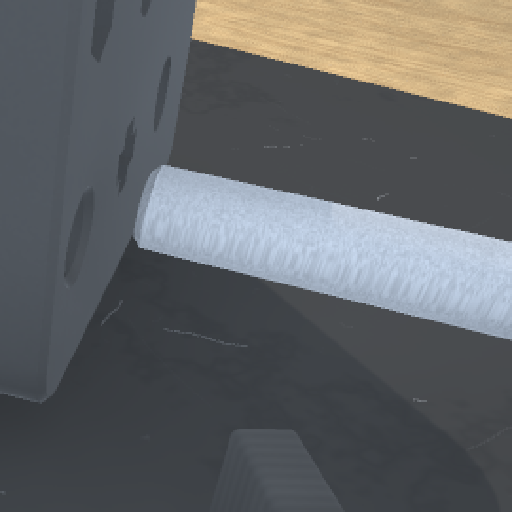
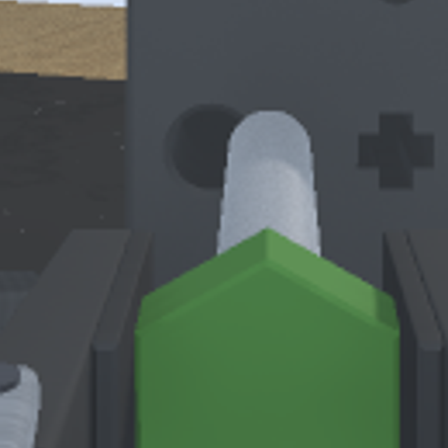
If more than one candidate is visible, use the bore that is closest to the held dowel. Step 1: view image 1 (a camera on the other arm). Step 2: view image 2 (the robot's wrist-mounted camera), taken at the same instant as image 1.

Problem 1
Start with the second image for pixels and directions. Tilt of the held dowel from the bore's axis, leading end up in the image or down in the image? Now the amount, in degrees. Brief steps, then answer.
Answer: Leading end at (269, 148)
50 mm back along its center line: (268, 290)
If it were straight, that would be at (269, 260)
The difference has a component of 29.9 px down in the image
At about 9.23 px/mm, that's 29.9 / 9.23 = 3.2 mm
Its back end leans asin(3.2 / 50) = 4° that way, so its leading end points up in the image
Answer: Up, 4°

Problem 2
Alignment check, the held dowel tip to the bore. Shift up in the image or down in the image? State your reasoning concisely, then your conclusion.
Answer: Leading end at (269, 148), bore at (210, 151)
Gap along the axis ≈ 6.7 mm
Pushed straight in, it lands at (269, 137)
Its miss has a component of 13.7 px up in the image
Scale that way ≈ 6.64 px/mm
Offset = 13.7 / 6.64 = 2.1 mm
Answer: Down

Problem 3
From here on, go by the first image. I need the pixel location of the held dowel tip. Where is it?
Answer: (143, 204)

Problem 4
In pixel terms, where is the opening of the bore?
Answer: (79, 237)

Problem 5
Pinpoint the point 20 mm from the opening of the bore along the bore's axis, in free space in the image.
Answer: (226, 265)

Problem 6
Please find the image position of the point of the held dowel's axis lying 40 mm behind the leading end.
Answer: (442, 275)

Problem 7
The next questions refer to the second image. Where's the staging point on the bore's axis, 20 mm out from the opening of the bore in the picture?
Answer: (204, 187)

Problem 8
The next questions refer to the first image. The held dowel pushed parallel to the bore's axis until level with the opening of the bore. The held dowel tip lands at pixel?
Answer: (97, 196)

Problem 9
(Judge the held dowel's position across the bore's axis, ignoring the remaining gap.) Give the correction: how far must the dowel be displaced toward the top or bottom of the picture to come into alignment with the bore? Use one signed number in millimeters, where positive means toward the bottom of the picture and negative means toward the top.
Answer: +6.0 mm

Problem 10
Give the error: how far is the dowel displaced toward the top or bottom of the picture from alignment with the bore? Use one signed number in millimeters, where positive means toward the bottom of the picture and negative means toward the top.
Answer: -6.0 mm
